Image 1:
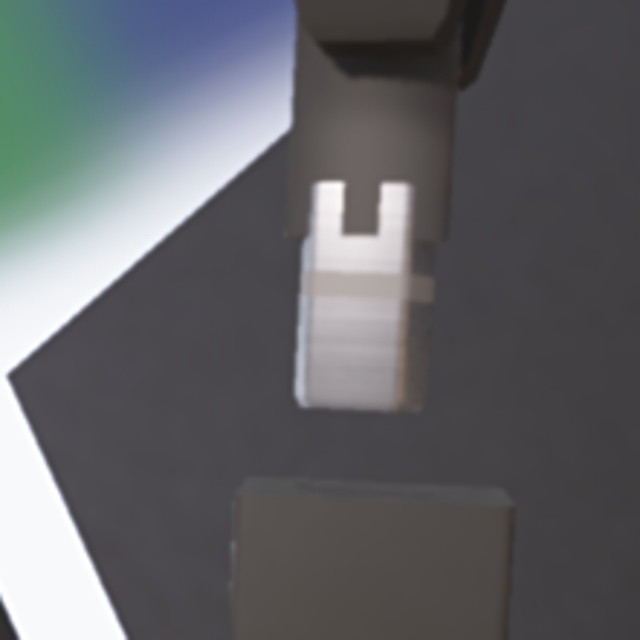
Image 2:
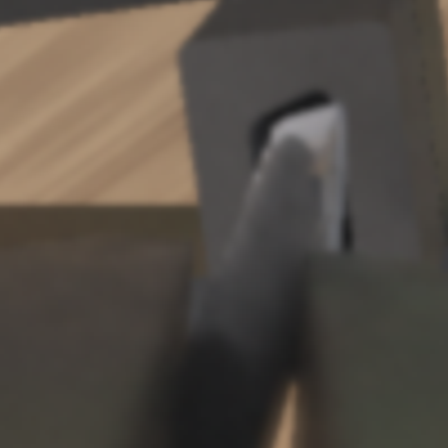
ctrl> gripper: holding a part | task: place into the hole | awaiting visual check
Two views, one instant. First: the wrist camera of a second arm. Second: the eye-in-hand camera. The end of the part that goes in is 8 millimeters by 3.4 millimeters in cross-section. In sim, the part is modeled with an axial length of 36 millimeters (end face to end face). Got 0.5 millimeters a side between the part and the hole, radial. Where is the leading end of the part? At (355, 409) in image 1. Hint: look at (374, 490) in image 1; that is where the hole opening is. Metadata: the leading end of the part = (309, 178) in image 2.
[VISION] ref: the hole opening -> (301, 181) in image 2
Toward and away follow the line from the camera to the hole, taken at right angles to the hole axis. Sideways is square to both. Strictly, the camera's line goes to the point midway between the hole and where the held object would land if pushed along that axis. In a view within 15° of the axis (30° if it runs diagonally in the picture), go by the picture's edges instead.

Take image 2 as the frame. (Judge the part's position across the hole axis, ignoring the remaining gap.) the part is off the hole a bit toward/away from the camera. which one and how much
toward, 1.8 mm

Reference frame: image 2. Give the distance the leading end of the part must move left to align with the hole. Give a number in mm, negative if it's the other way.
+0.3

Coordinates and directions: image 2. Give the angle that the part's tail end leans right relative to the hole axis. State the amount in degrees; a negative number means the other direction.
+2.0

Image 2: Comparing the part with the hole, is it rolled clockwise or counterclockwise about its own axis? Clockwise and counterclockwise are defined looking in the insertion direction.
Clockwise

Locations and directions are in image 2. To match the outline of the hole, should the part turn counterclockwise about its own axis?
Yes
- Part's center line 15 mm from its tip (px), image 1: (370, 150)
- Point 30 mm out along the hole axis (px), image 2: (198, 385)
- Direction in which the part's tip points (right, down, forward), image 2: [0.20, -0.21, 0.96]
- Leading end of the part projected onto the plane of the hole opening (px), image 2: (322, 153)
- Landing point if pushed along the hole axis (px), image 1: (351, 487)
